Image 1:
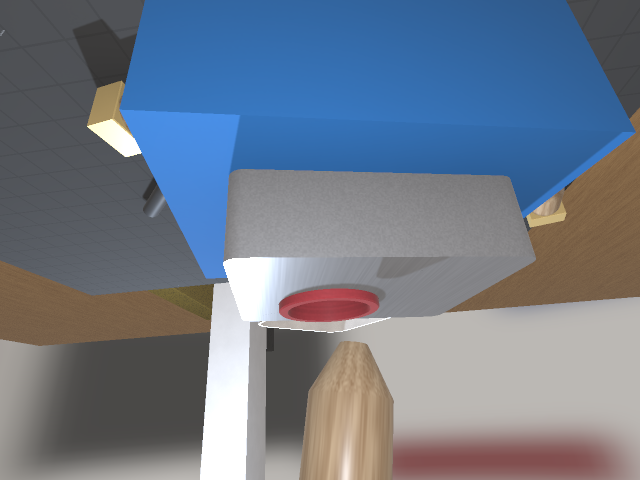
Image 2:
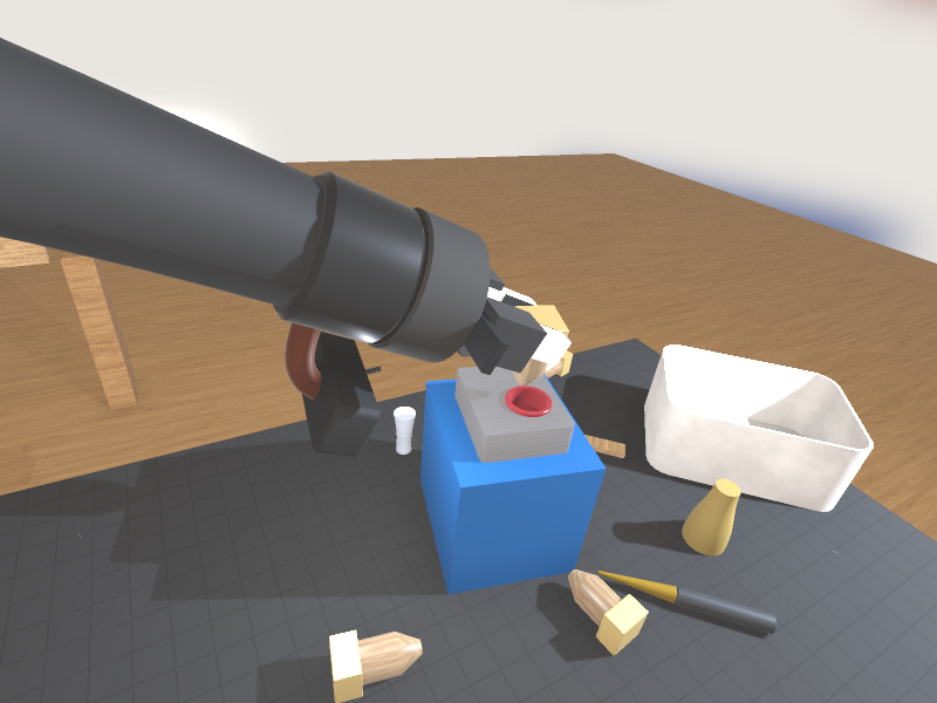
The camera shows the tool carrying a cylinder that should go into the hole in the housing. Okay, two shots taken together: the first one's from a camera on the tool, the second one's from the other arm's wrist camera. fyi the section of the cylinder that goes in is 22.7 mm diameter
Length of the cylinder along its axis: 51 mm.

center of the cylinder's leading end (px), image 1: (353, 343)
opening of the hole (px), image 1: (329, 311)
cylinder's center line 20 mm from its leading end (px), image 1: (348, 422)
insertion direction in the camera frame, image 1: [-0.05, -0.91, 0.42]
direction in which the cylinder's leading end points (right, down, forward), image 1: [0.10, -0.90, 0.42]
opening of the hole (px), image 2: (528, 399)
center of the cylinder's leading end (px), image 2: (523, 381)
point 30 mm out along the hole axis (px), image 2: (536, 360)
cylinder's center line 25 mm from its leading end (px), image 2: (531, 351)
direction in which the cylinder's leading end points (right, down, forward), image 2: [-0.15, 0.75, 0.64]
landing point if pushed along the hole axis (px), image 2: (520, 394)
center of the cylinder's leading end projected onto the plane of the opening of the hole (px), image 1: (350, 308)

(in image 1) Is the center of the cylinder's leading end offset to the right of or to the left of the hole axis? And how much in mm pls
6 mm right

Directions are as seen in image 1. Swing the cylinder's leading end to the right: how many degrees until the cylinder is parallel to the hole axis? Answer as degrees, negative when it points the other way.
-9

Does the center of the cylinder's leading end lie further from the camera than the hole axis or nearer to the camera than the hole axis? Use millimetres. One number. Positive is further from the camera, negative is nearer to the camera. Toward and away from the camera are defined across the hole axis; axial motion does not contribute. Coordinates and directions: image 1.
-2

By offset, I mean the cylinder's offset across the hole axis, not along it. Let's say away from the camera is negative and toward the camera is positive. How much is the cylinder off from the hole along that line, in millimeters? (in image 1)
+2 mm
